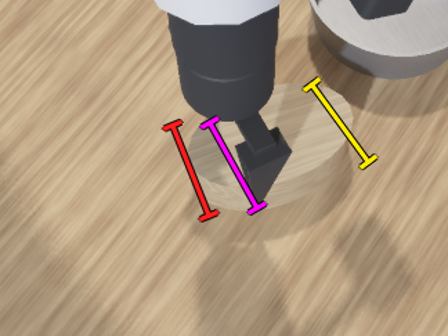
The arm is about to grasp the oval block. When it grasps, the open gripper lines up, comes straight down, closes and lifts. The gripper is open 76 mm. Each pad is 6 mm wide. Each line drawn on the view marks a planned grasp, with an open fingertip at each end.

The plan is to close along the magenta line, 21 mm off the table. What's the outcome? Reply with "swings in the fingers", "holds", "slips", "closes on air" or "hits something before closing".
holds
